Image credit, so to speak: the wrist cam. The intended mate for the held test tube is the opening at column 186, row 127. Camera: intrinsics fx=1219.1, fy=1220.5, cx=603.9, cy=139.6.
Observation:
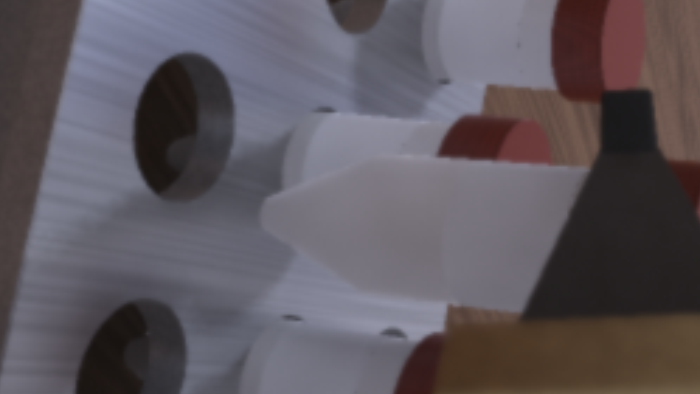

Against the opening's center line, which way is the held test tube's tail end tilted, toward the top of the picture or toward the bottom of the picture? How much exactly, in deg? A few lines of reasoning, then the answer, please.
Tip at (270, 213)
30 mm back along its center line: (435, 229)
If it were straight, that would be at (432, 235)
The difference has a component of 6.0 px toward the top of the picture
At about 6.48 px/mm, that's 6.0 / 6.48 = 0.9 mm
Its tail end leans asin(0.9 / 30) = 2° that way, so its tip points toward the bottom of the picture
Final answer: Up, 2°
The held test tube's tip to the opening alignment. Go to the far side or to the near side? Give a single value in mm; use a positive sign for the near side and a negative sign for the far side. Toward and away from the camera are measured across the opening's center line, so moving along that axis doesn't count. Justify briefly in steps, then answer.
Tip at (270, 213), opening at (186, 127)
Gap along the axis ≈ 9.2 mm
Pushed straight in, it lands at (223, 207)
Its miss has a component of 47.4 px to the far side
Scale that way ≈ 4.01 px/mm
Offset = 47.4 / 4.01 = 11.8 mm
Final answer: 11.8
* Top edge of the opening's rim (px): (197, 53)
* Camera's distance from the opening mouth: 20.3 cm
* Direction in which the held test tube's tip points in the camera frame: [-0.94, -0.06, 0.32]
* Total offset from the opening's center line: 16.8 mm
